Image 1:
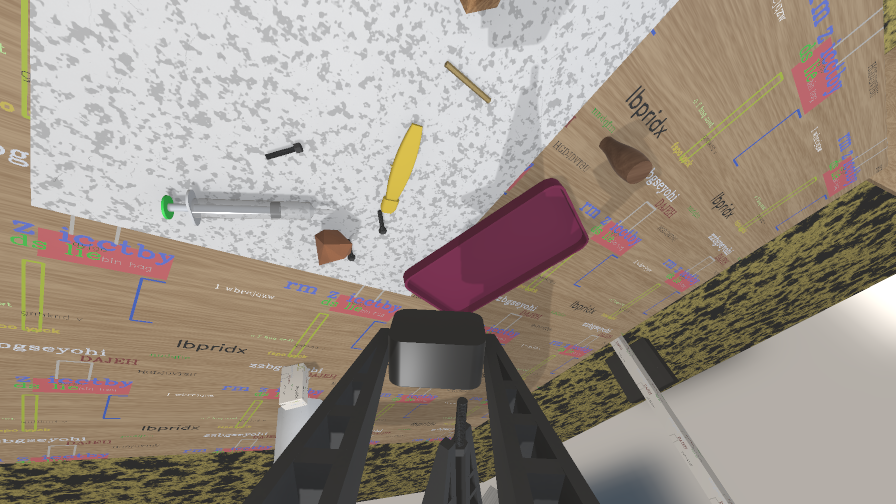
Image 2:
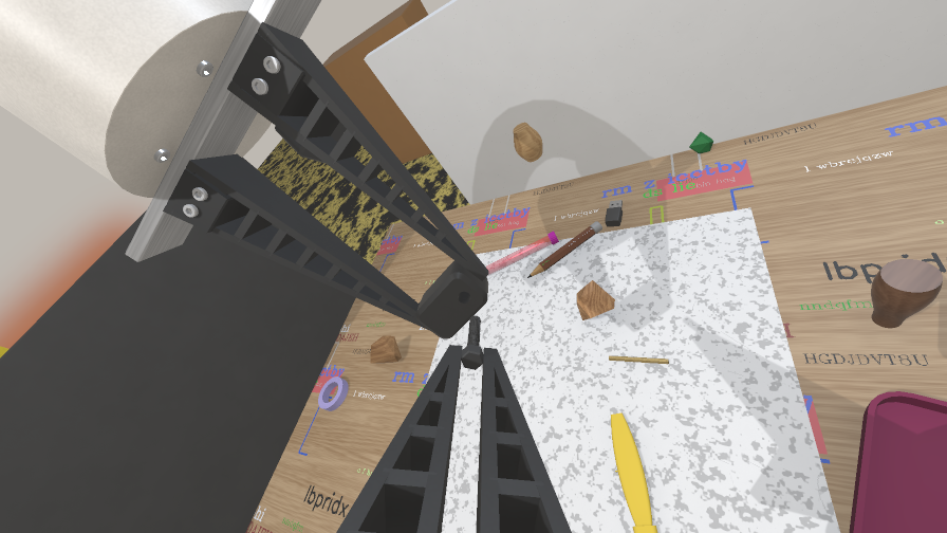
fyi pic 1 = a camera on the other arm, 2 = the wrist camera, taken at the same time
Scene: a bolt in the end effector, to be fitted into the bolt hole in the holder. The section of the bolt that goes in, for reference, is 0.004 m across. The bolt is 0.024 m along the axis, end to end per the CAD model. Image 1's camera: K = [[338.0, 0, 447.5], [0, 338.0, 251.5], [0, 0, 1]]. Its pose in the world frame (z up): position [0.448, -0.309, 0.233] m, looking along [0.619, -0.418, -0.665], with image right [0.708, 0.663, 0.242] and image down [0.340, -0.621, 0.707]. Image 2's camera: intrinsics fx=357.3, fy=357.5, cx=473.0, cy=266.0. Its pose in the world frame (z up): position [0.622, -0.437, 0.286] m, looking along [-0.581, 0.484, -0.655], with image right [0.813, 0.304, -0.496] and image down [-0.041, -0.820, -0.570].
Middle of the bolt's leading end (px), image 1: (462, 400)
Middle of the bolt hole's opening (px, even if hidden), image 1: (458, 371)
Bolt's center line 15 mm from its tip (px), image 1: (459, 431)
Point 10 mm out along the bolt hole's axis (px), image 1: (456, 395)
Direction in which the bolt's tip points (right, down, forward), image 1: [0.06, -0.94, -0.34]
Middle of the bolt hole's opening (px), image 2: (464, 297)
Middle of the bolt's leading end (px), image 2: (475, 320)
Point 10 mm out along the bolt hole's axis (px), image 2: (462, 309)
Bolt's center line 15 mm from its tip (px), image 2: (473, 343)
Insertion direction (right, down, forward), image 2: [0.04, -0.37, 0.93]
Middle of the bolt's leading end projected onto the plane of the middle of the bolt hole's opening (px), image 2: (476, 299)
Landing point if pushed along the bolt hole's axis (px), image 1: (466, 363)
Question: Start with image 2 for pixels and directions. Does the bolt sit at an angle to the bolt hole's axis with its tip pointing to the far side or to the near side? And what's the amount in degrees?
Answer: 0°
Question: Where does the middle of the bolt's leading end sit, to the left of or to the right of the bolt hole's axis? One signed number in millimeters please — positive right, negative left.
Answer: 5.1
